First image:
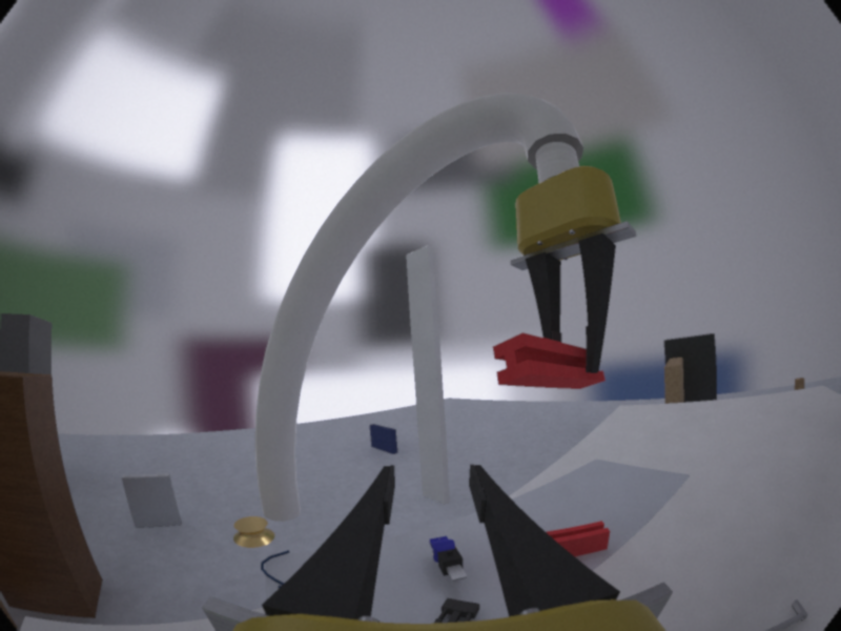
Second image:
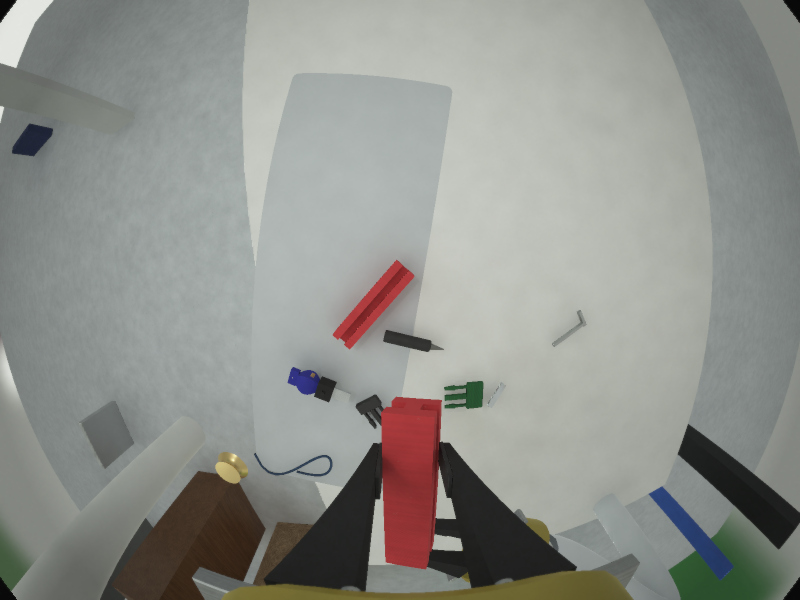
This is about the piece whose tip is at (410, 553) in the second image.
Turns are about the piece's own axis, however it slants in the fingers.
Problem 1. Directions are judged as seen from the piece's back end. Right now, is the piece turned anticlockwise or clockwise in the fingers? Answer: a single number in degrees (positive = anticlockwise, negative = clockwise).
-15
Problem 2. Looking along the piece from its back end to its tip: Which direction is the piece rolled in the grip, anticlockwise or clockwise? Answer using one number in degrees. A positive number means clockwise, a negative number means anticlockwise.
15
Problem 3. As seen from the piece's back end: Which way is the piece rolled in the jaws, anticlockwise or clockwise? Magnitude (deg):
Clockwise, 15 degrees
